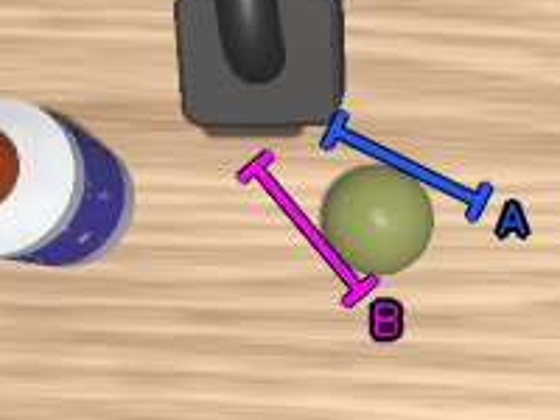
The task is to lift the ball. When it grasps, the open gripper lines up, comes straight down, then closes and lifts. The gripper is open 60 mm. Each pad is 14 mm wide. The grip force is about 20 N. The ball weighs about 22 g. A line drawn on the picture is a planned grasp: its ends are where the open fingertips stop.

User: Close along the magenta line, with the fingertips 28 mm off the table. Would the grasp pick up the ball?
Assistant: No.
